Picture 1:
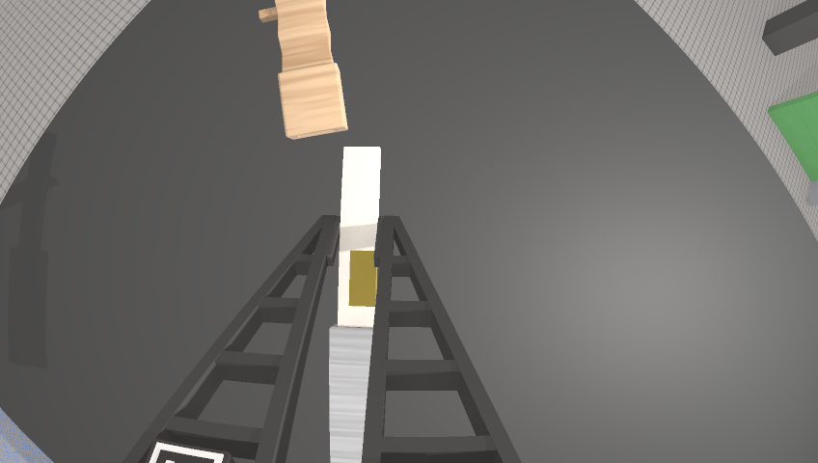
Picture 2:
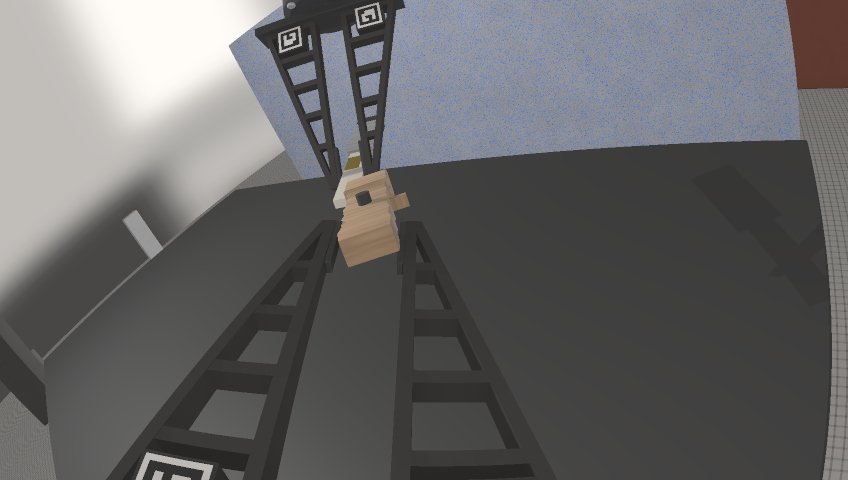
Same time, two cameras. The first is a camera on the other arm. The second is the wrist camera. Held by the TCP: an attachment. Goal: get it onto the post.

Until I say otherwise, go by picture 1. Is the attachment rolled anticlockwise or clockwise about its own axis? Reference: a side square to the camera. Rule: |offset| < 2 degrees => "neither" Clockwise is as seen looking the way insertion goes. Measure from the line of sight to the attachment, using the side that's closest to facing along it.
Clockwise
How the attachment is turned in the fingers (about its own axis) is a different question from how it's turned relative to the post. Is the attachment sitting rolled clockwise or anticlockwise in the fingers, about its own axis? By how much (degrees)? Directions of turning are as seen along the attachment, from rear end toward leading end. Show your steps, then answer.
Across its leading end, its midline runs from (289, 138) to (346, 128)
Square in the fingers, that would run from (292, 138) to (344, 127)
So it's rolled about 18° anticlockwise
Answer: 18 degrees anticlockwise
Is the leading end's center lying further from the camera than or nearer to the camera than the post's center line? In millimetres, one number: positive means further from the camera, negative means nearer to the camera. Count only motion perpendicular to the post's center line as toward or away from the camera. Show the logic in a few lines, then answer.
Picture 1: leading end at (317, 133), post at (362, 148)
Picture 2: leading end at (370, 187), post at (346, 202)
Let g be the gap along the axis, d the offset away from picture 1's camera, and s the offset to the right in picture 1
s ≈ -15.6 mm
In picture 1 it looks 4.6 mm out along the axis: 0.96 g - 0.28 d - 0.01 s = 4.6
In picture 2 it looks -10.0 mm out along the axis: 0.5 g + 0.63 d + 0.59 s = -10.0
Solving: g = 3.5 mm, d = -4.0 mm
Answer: -4.0
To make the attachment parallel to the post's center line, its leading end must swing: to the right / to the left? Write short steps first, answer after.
Leading end at (317, 133)
30 mm back along its center line: (306, 49)
If it were straight, that would be at (324, 55)
The difference has a component of 17.3 px to the left
At about 2.82 px/mm, that's 17.3 / 2.82 = 6.1 mm
Its rear end leans asin(6.1 / 30) = 12° that way, so its leading end points to the right
Answer: Left
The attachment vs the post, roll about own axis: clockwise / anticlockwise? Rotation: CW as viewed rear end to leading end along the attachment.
Anticlockwise
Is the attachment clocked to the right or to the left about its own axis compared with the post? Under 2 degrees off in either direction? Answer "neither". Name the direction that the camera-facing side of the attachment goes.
Right
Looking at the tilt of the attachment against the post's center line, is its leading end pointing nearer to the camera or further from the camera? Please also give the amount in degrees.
11 degrees further
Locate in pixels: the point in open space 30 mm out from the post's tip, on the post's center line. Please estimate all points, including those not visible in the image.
(366, 70)
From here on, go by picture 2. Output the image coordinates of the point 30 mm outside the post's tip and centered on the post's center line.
(336, 235)
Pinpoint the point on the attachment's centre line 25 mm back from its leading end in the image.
(369, 199)
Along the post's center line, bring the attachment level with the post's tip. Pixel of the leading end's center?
(370, 184)
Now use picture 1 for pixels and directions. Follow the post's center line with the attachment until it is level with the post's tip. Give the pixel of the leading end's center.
(317, 143)
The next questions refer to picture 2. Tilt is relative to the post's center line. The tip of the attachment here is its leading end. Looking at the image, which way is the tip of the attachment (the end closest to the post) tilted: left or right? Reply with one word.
left
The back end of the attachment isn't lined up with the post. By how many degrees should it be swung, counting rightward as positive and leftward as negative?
-2°
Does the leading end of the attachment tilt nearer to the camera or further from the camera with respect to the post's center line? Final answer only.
Further
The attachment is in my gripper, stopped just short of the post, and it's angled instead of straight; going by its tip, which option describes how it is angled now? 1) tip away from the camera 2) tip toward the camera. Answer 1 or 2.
1
